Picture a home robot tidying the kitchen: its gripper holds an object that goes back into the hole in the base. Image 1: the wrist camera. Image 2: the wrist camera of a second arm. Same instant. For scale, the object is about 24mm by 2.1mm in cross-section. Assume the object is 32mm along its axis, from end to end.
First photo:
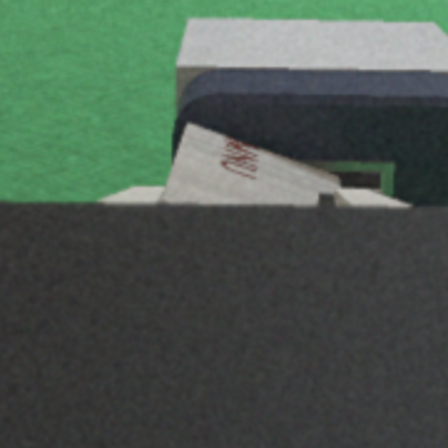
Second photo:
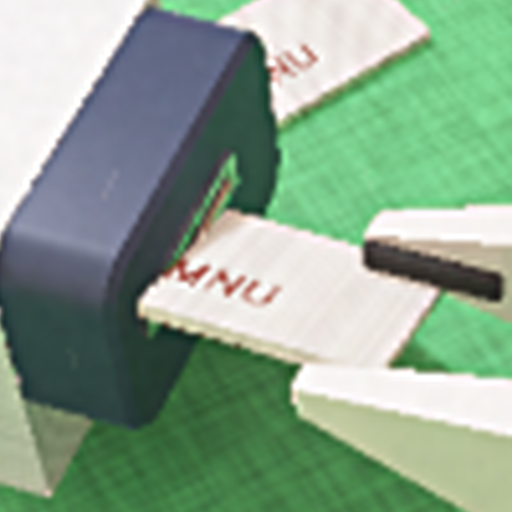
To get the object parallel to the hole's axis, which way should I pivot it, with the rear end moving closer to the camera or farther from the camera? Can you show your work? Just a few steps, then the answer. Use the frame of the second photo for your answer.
If it were straight, the object would be seen about 70° from end-on
It's seen about 68° from end-on
Its rear end leans 70 - 68 = 2° closer to the camera, so its leading end points farther from the camera
Answer: Farther
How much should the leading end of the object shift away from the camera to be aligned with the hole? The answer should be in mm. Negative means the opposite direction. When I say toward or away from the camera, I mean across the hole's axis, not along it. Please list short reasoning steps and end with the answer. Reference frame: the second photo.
The second photo: leading end at (183, 260), hole at (193, 243)
The first photo: leading end at (261, 155), hole at (301, 180)
Let g be the gap along the axis, d the offset away from the second photo's camera, and s the offset downward in the second photo
s ≈ 2.5 mm
In the second photo it looks -0.6 mm out along the axis: 0.94 g + 0.33 d = -0.6
In the first photo it looks -4.7 mm out along the axis: 0.36 g + 0.85 d + 0.38 s = -4.7
Solving: g = 2.0 mm, d = -7.5 mm
Answer: 7.5
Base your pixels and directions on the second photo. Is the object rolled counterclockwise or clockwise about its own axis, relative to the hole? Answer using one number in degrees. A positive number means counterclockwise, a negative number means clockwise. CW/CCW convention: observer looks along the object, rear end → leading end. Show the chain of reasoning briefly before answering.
Across its leading end, its midline runs from (183, 267) to (183, 253)
Matched to the hole, that would run from (184, 266) to (182, 255)
So it's rolled about 19° clockwise
Answer: -19
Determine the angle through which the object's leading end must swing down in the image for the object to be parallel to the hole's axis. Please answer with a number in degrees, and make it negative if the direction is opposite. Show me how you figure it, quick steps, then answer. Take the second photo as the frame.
Leading end at (183, 260)
30 mm back along its center line: (401, 324)
If it were straight, that would be at (405, 318)
The difference has a component of 6.1 px down in the image
At about 8.04 px/mm, that's 6.1 / 8.04 = 0.8 mm
Its rear end leans asin(0.8 / 30) = 2° that way, so its leading end points up in the image
Answer: 2
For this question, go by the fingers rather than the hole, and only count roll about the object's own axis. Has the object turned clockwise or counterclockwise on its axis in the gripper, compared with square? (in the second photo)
Clockwise
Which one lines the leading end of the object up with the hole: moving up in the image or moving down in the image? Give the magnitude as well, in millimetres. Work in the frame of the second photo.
2.5 mm up
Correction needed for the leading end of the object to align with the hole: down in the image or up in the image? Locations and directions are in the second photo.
Up
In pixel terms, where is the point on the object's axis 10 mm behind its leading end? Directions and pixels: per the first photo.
(259, 178)
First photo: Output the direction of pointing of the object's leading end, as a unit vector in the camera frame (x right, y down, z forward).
[0.02, -0.17, 0.99]
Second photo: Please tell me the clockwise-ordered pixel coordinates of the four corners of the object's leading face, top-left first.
(225, 209), (225, 222), (137, 315), (137, 301)
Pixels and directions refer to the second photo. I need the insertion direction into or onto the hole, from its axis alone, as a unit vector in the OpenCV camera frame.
[-0.96, -0.24, 0.17]
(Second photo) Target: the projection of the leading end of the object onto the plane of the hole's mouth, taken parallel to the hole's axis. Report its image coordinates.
(168, 257)
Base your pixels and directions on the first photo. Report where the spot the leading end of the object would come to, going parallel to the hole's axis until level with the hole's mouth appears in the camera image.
(260, 151)
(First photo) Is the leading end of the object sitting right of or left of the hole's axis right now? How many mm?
5.6 mm left
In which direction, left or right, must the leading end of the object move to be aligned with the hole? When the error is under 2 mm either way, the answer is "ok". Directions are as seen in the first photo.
Right
